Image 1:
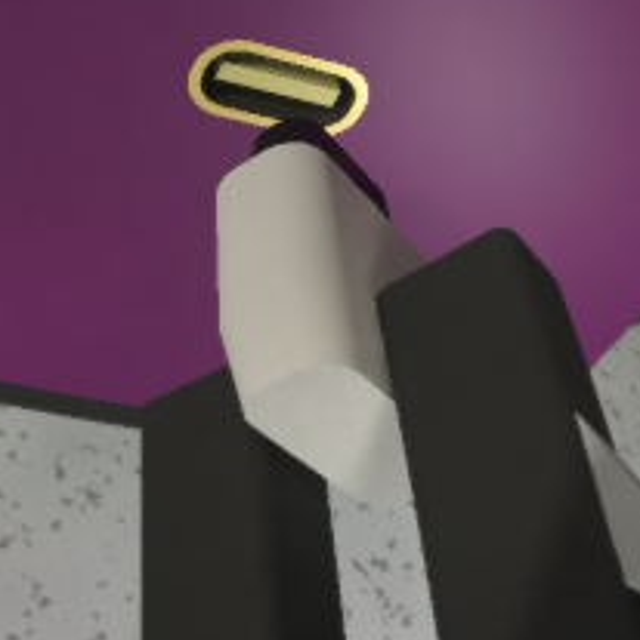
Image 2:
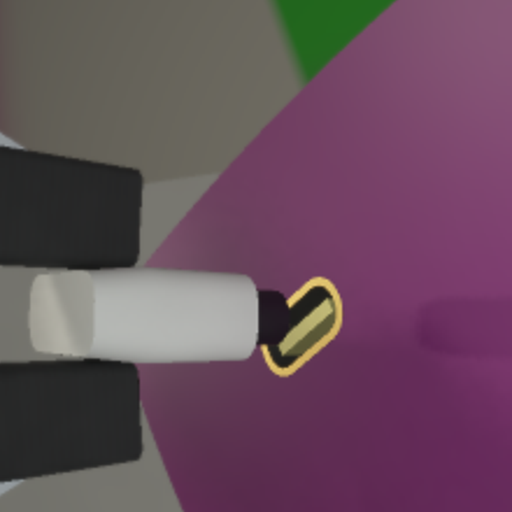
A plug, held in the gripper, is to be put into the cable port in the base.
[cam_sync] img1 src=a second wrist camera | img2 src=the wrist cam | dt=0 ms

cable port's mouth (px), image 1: [279, 90]
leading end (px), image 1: [320, 176]
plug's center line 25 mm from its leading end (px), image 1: [357, 424]
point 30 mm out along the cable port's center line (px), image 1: [322, 367]
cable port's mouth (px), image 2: [300, 327]
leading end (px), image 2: [254, 317]
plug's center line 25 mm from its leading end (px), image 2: [71, 313]
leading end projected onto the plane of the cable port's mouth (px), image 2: [311, 317]
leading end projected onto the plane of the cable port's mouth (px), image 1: [305, 96]
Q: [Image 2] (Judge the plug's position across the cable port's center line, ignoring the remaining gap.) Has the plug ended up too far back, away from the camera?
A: No
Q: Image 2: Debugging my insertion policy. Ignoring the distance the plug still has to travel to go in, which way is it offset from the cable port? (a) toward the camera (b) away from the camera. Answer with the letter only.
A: a
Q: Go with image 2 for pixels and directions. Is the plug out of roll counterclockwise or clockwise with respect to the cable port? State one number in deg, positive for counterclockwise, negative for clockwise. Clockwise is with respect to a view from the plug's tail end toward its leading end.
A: -32
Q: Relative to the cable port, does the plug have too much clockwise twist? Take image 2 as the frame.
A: Yes.
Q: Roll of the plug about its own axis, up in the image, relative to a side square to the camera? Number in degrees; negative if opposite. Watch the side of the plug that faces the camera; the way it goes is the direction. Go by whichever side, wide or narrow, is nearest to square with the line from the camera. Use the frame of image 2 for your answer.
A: 0
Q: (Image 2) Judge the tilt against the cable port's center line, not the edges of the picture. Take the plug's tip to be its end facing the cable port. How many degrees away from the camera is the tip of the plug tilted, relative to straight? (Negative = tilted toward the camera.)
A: -4°
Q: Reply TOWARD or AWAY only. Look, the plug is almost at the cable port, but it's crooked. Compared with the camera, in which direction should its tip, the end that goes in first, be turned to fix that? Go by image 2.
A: AWAY
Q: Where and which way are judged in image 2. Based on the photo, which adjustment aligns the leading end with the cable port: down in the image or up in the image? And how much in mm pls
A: down, 1 mm
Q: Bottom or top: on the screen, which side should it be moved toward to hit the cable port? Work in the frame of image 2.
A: bottom
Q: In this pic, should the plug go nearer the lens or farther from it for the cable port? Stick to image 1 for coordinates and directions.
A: Nearer
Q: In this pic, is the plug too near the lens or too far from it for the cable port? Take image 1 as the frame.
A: Too far
